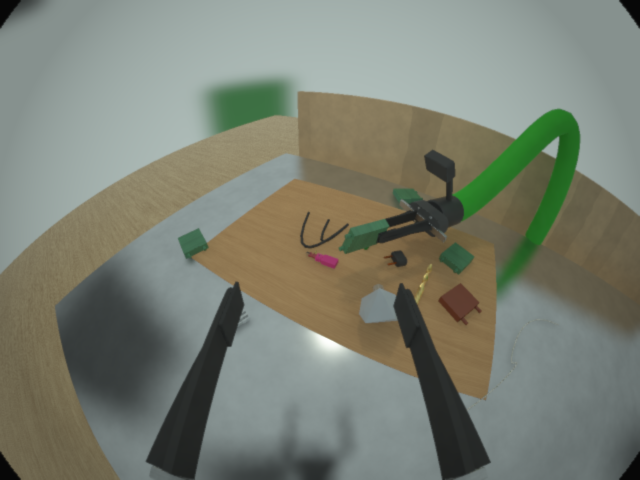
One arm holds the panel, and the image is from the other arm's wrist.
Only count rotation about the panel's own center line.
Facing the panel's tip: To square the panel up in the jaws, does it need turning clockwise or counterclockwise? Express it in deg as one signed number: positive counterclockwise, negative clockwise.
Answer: +20
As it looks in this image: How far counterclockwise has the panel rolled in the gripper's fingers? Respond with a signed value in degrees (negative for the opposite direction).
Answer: -20
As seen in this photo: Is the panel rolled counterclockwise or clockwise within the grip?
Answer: clockwise
